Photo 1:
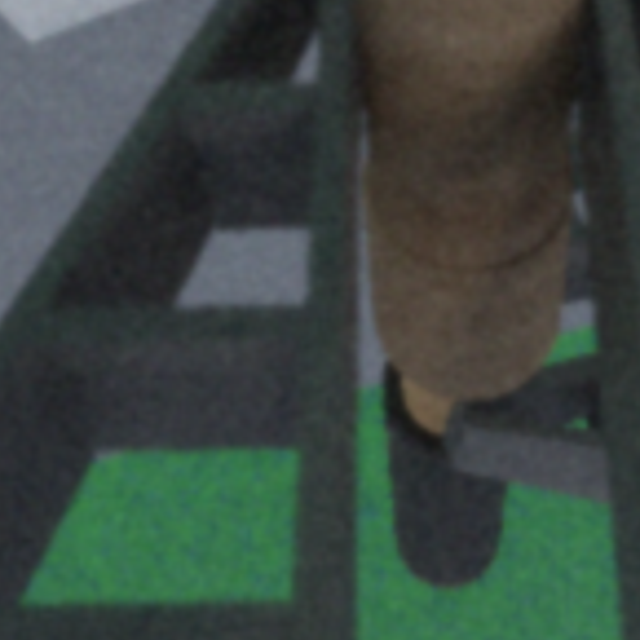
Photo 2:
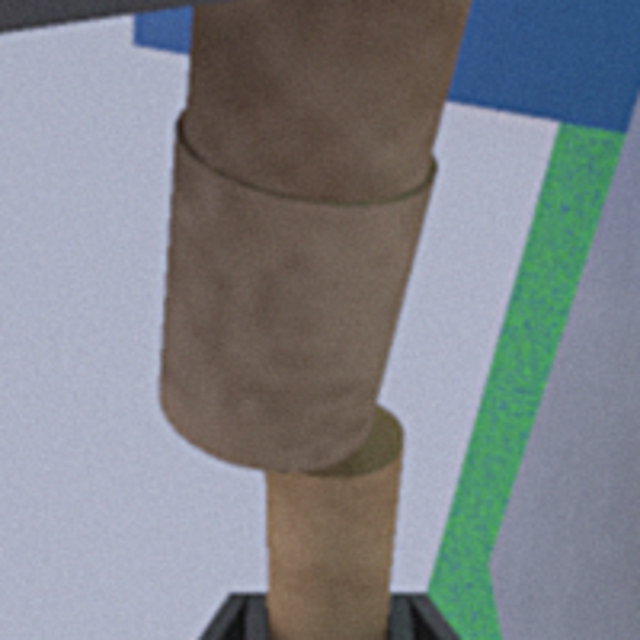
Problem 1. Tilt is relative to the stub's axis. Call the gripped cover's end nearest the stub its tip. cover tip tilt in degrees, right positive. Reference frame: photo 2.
-9
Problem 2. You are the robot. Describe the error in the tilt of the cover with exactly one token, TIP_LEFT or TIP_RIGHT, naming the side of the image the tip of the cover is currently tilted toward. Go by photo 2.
TIP_LEFT
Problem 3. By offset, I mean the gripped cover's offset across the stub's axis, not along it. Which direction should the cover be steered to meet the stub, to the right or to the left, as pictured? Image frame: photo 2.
It should be steered to the right.
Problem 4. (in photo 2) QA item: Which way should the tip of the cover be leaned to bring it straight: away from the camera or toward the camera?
The tip should be leaned 2° toward the camera.
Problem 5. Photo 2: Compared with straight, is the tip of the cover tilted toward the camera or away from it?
The tip is tilted 2° away from the camera.
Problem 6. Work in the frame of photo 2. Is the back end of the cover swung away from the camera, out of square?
No
